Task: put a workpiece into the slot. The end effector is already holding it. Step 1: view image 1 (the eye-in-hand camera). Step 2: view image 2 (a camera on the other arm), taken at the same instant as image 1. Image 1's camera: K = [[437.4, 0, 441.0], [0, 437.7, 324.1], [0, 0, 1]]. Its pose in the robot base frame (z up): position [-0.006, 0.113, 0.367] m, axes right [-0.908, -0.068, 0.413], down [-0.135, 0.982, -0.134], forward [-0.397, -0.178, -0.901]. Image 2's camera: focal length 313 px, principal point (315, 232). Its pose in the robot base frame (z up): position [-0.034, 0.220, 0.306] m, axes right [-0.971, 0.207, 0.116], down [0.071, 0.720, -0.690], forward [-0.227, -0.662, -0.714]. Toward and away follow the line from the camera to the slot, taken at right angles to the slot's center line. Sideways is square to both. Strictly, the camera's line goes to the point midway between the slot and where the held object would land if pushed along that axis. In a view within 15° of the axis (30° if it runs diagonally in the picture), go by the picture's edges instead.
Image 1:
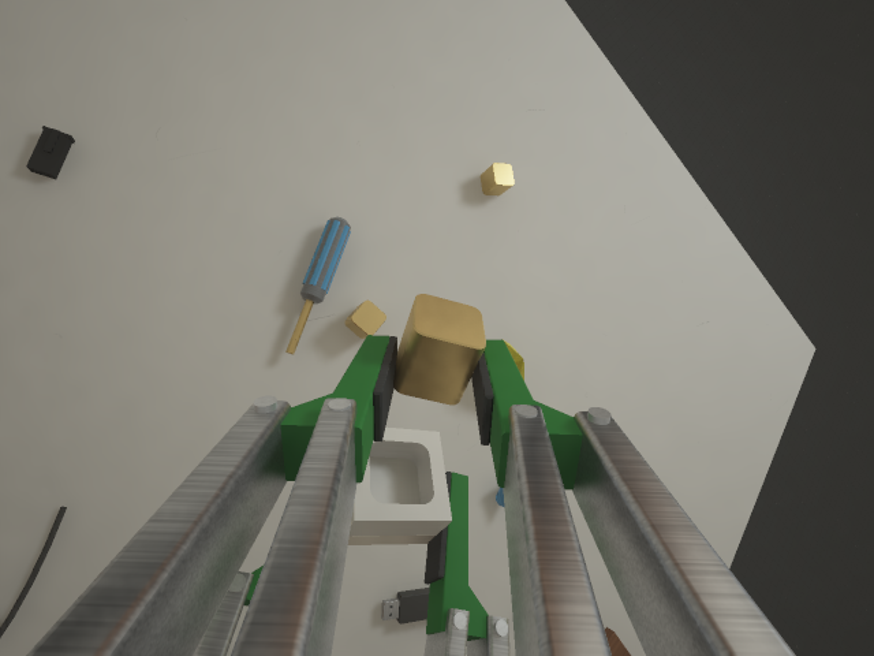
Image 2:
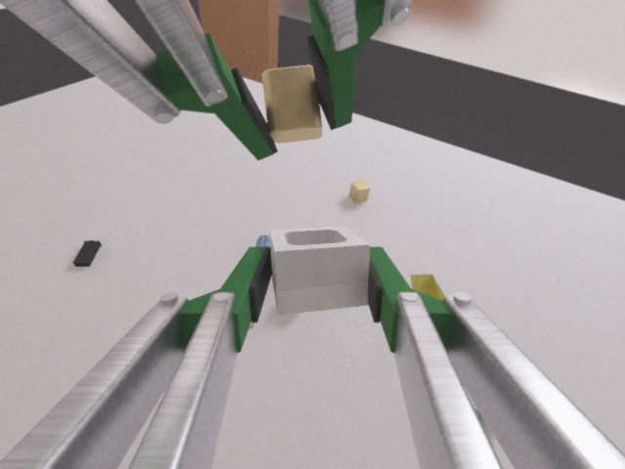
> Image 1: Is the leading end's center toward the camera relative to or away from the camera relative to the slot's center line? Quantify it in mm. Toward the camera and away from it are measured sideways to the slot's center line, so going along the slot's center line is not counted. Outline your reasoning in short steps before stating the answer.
Image 1: leading end at (427, 376), slot at (401, 471)
Image 2: leading end at (296, 135), slot at (314, 236)
Let g be the gap along the axis, d the offset away from image 1's camera, and s the offset to the right in image 1
s ≈ -10.4 mm
In image 1 it looks 26.7 mm out along the axis: 0.52 g + 0.85 d + 0.05 s = 26.7
In image 2 it looks 41.4 mm out along the axis: 0.97 g + 0.22 d - 0.1 s = 41.4
Solving: g = 39.9 mm, d = 7.6 mm
Answer: 7.6 mm away

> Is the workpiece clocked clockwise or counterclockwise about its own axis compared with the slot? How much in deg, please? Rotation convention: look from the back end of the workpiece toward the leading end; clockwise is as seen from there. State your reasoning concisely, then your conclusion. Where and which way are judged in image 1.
Across its leading end, its midline runs from (395, 369) to (457, 383)
Matched to the slot, that would run from (395, 373) to (457, 379)
So it's rolled about 11° clockwise
Answer: 11° clockwise

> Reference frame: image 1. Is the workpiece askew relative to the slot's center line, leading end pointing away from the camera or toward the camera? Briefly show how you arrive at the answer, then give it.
If it were straight, the workpiece would be seen about 43° from end-on
It's seen about 50° from end-on
Its back end leans 50 - 43 = 7° away from the camera, so its leading end points toward the camera
Answer: toward

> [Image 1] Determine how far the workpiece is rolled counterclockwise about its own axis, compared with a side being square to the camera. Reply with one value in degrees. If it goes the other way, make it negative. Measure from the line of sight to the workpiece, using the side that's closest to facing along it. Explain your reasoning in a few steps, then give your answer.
Across its leading end, its midline runs from (395, 369) to (457, 383)
Square to the camera, that would run from (397, 364) to (457, 388)
So it's rolled about 13° counterclockwise
Answer: +13

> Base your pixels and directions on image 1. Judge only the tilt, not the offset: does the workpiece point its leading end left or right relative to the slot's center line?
right
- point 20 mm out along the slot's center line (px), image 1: (421, 444)
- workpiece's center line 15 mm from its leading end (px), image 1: (441, 340)
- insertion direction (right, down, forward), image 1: [-0.38, 0.66, 0.65]
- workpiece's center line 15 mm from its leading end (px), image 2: (292, 98)
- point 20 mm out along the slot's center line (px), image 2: (313, 186)
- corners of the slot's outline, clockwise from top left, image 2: (282, 232), (334, 229), (350, 241), (288, 246)
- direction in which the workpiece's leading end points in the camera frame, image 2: [0.11, 0.99, 0.07]
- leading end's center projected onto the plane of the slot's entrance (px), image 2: (299, 230)
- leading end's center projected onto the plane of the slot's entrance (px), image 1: (388, 439)

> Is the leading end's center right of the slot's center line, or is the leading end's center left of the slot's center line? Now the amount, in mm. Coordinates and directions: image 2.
6.1 mm left

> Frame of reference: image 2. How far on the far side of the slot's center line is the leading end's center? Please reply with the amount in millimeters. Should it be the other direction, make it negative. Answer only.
+11.3

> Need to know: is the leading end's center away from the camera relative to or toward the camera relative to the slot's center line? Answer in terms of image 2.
away
